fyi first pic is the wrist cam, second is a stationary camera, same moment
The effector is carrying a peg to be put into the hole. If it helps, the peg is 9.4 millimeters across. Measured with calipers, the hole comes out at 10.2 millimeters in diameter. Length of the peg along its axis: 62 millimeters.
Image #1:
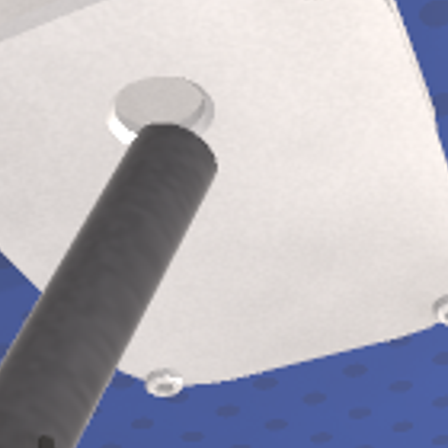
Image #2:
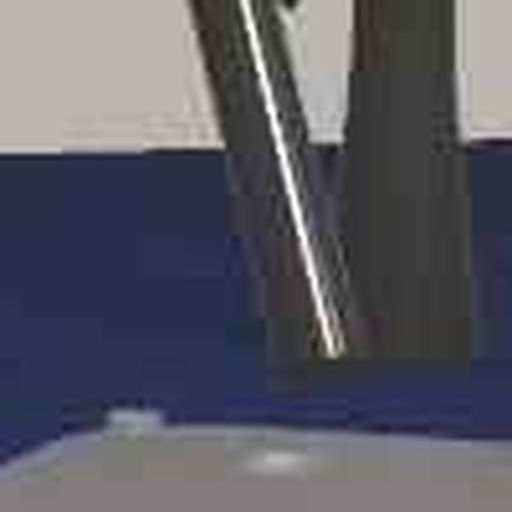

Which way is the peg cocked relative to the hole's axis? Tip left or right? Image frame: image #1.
Right
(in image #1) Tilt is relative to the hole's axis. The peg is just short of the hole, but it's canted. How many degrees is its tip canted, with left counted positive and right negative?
-25°
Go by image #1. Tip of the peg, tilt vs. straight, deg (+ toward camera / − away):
-8°
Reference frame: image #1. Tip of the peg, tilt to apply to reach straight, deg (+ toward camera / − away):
8°
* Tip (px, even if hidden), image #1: (179, 149)
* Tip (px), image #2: (326, 379)
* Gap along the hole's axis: 9 mm
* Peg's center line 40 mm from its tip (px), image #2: (239, 30)
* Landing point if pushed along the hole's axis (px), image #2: (324, 461)
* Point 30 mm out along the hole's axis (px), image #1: (186, 335)
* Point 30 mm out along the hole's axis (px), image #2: (296, 186)
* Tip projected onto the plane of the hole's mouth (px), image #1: (171, 90)
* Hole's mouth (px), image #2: (292, 465)
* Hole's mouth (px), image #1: (160, 114)
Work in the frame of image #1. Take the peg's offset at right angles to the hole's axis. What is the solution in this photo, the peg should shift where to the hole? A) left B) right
A
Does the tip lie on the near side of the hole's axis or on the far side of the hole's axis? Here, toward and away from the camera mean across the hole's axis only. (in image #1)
Near side
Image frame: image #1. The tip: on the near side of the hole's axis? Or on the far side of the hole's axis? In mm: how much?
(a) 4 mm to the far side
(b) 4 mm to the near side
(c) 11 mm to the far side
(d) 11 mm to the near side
b
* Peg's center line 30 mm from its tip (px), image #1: (64, 356)
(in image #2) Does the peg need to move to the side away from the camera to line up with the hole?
No
